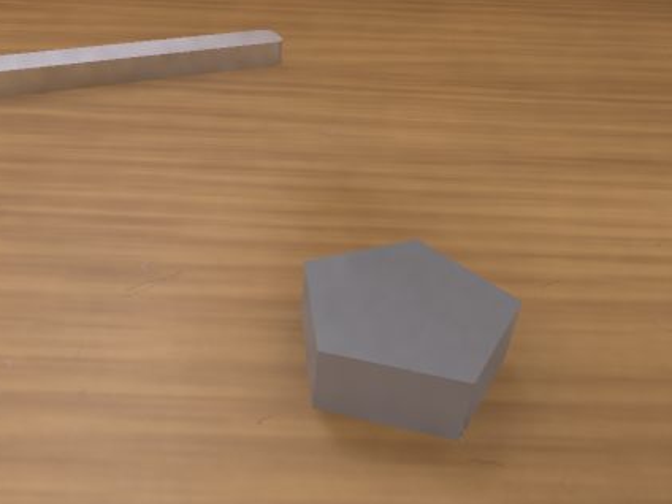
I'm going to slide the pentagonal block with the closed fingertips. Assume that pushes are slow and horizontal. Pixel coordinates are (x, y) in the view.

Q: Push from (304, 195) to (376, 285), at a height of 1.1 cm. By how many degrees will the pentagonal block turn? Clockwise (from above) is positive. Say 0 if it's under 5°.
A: 0
